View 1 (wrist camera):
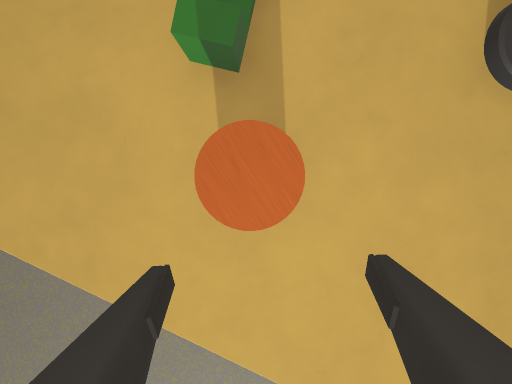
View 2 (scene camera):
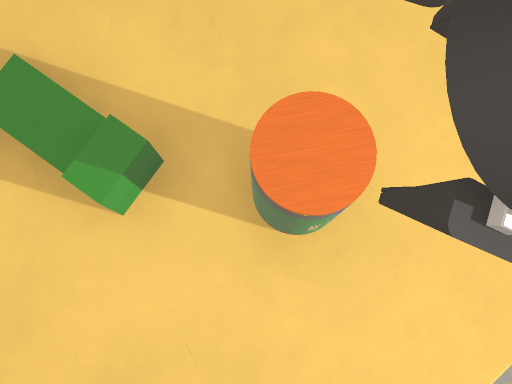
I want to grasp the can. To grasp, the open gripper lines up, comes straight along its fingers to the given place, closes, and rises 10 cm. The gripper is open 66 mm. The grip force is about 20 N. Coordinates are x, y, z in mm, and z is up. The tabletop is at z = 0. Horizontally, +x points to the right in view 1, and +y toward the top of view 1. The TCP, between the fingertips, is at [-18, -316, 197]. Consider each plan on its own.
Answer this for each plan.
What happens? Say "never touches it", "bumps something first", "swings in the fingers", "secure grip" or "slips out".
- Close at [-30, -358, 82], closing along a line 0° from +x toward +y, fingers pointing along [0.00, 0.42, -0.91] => never touches it
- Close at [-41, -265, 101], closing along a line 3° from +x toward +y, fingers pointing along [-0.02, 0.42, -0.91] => bumps something first
